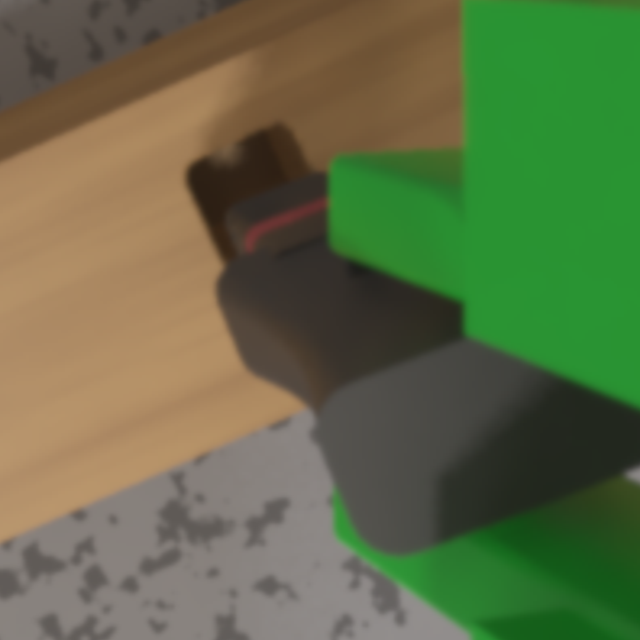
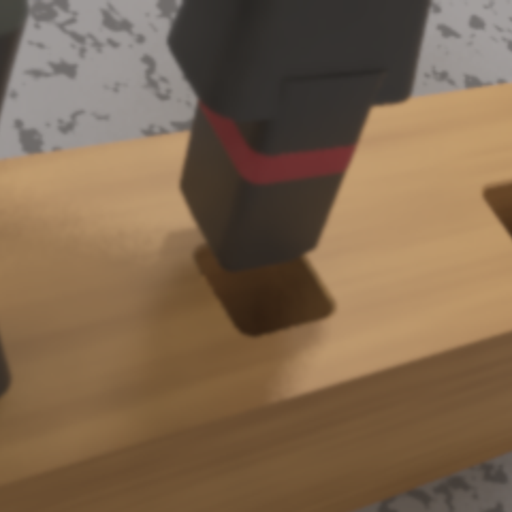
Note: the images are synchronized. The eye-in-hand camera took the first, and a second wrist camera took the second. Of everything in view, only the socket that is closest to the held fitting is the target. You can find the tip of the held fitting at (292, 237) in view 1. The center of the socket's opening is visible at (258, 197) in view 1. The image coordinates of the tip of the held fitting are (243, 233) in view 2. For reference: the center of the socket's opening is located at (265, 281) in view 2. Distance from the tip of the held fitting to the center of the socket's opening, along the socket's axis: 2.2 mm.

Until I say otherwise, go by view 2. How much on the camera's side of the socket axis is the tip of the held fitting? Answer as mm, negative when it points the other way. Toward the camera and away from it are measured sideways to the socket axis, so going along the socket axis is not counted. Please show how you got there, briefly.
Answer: View 2: tip at (243, 233), socket at (265, 281)
View 1: tip at (292, 237), socket at (258, 197)
Let g be the gap along the axis, d the offset away from view 2's camera, and s the offset to the right in view 2
s ≈ -3.1 mm
In view 2 it looks 3.0 mm out along the axis: 0.71 g + 0.7 d + 0.02 s = 3.0
In view 1 it looks 0.6 mm across the axis (down is positive): 0.91 d + 0.41 s = 0.6
Solving: g = 2.3 mm, d = 2.1 mm
Final answer: -2.1
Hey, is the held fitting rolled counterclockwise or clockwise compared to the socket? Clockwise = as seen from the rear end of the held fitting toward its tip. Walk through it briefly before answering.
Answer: Across its tip, its midline runs from (204, 240) to (280, 227)
Matched to the socket, that would run from (205, 241) to (280, 226)
So it's rolled about 2° clockwise
Final answer: clockwise
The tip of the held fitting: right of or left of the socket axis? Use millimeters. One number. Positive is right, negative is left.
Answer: -3.1
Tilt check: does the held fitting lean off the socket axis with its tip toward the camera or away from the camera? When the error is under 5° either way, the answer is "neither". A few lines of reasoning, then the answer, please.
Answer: Tip at (243, 233)
20 mm back along its center line: (306, 25)
If it were straight, that would be at (306, 25)
The difference has a component of 0.0 px away from the camera
At about 8.67 px/mm, that's 0.0 / 8.67 = 0.0 mm
Its rear end leans asin(0.0 / 20) = 0° that way
Final answer: neither
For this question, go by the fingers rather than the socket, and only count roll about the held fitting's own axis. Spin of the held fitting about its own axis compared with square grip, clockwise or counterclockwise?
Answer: counterclockwise
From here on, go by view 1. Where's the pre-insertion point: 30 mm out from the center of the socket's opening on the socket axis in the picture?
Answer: (352, 281)
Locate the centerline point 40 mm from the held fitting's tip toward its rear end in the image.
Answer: (448, 382)
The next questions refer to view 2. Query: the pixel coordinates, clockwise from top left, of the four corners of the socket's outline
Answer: (189, 249), (286, 228), (340, 312), (243, 338)
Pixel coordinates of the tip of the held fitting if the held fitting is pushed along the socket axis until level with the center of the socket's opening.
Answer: (237, 252)
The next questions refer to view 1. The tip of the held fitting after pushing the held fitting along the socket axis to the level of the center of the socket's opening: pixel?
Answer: (286, 232)
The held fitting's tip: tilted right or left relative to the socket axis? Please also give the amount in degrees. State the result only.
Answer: 0°
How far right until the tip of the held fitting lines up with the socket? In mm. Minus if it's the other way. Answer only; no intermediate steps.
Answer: -2.3
